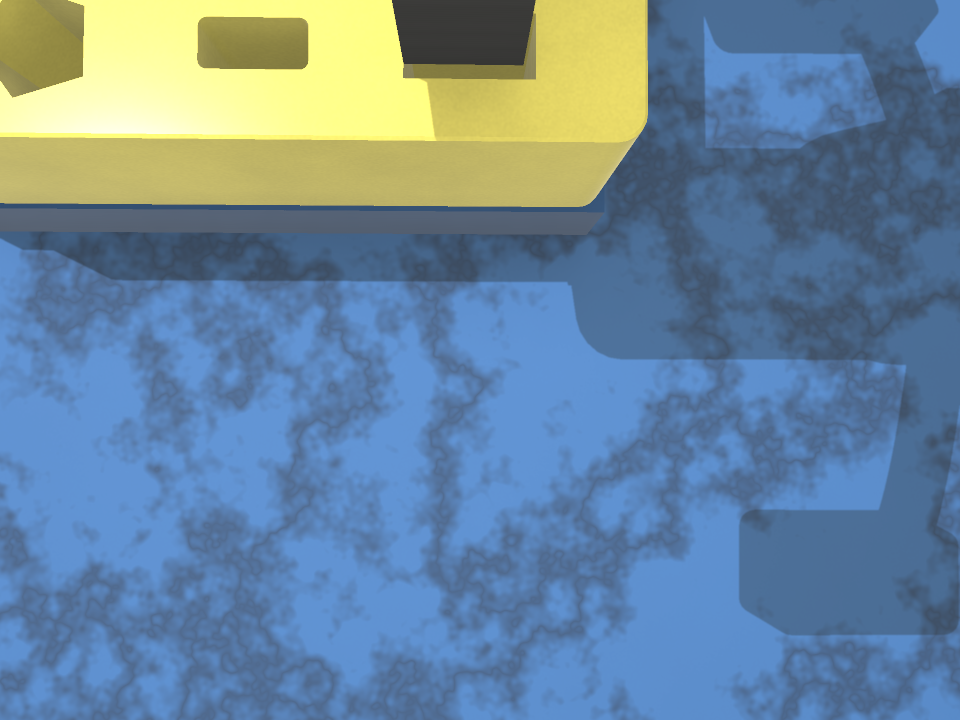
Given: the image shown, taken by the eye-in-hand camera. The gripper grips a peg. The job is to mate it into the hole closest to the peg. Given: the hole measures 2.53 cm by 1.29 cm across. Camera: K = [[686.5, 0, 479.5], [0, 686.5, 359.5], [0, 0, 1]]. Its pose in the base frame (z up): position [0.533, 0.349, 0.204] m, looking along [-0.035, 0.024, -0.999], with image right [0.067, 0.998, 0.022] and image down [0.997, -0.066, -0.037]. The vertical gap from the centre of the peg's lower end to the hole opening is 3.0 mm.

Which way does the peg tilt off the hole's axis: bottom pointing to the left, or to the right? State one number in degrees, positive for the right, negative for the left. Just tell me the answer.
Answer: 0

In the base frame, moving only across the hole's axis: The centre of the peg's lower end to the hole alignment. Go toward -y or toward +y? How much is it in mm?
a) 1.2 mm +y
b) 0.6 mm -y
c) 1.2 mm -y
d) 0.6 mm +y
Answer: a

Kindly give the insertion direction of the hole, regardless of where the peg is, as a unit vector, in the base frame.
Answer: [0.00, 0.00, -1.00]

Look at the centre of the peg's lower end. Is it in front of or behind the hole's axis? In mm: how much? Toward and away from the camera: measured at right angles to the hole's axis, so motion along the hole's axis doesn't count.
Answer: 0.6 mm in front

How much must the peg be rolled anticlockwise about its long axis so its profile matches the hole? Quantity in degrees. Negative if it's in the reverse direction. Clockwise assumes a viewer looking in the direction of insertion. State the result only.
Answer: 0

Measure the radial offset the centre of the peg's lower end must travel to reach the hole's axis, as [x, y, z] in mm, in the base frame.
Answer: [-0.5, 1.2, 0.0]
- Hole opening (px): (469, 45)
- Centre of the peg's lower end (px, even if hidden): (463, 40)
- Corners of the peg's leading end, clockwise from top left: (407, 17), (519, 19), (519, 63), (407, 61)
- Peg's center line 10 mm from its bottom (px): (463, 11)
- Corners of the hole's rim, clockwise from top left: (403, 11), (535, 13), (536, 79), (403, 78)
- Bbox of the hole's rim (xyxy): [403, 11, 536, 79]
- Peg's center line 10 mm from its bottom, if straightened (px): (463, 11)
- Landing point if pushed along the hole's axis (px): (463, 48)
